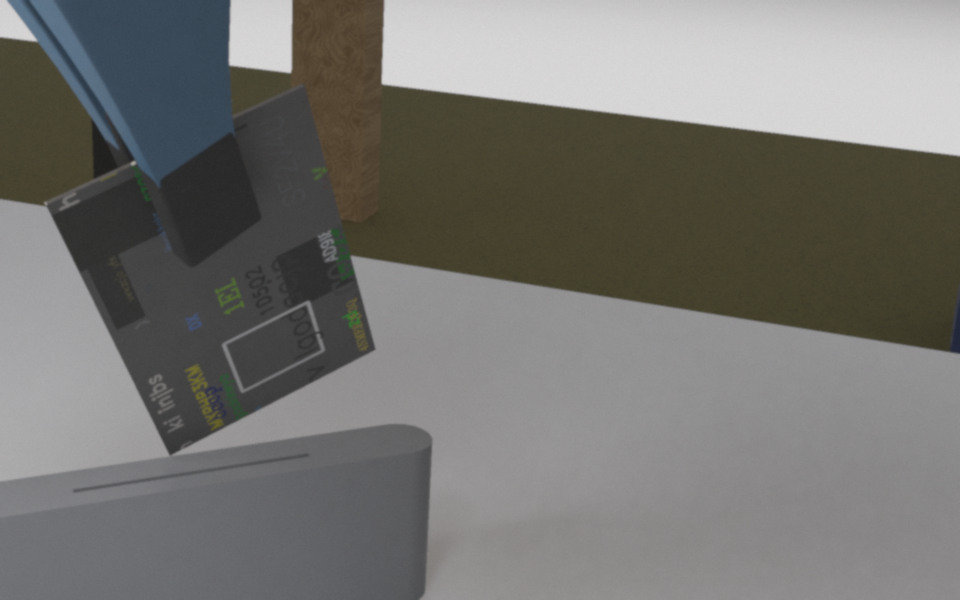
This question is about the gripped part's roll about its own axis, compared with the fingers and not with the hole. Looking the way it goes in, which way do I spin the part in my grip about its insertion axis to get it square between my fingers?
Counterclockwise

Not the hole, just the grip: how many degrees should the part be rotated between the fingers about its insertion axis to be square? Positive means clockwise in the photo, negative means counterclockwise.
-13°

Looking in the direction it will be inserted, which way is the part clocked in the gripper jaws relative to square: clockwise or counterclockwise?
Clockwise

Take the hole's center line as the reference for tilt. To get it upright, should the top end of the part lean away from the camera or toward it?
away

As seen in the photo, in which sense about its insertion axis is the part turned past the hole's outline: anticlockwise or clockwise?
anticlockwise

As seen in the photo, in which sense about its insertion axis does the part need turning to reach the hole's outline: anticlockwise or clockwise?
clockwise

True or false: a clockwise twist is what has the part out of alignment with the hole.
False

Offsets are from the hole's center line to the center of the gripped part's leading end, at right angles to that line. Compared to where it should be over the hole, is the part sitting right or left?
right

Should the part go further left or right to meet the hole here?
left

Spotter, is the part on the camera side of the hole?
No

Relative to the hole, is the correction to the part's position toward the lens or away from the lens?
Toward the lens

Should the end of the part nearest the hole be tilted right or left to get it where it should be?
left
